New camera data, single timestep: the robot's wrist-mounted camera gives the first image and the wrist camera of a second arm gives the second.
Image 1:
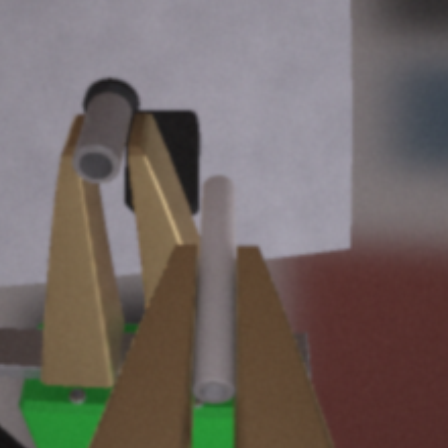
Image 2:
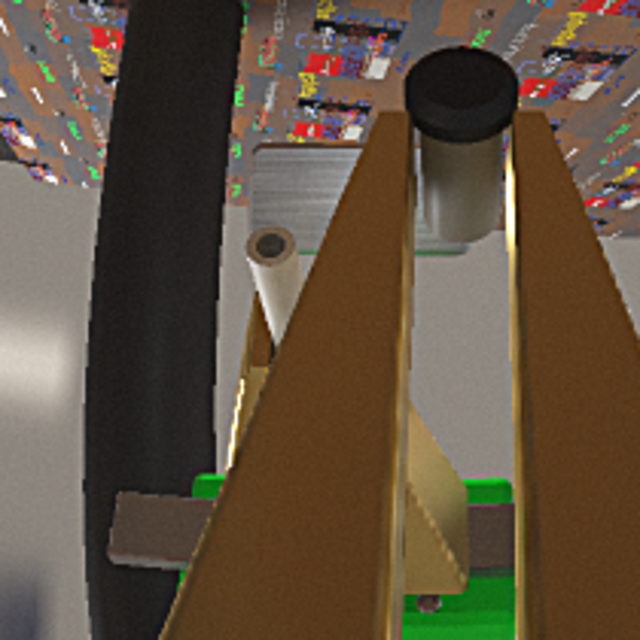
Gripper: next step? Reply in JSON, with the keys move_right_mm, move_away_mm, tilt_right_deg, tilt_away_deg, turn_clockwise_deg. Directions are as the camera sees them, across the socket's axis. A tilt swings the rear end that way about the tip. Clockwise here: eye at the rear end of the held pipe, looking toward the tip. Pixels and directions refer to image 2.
{"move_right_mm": 24.5, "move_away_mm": -0.1, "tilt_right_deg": 0, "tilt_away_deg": 0, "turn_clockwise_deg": 0}

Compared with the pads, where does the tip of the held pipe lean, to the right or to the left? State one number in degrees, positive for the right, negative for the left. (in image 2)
0
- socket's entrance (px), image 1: [95, 166]
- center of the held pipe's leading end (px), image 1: [218, 187]
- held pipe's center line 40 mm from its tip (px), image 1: [214, 353]
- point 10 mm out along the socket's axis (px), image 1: [87, 198]
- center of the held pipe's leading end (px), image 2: [270, 245]
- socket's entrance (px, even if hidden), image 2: [462, 213]
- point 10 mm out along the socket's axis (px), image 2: [462, 257]
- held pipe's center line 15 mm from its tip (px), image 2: [286, 306]
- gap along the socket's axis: 2.0 mm
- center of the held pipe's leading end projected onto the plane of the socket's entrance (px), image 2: [268, 236]
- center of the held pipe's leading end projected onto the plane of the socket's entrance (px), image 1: [218, 181]
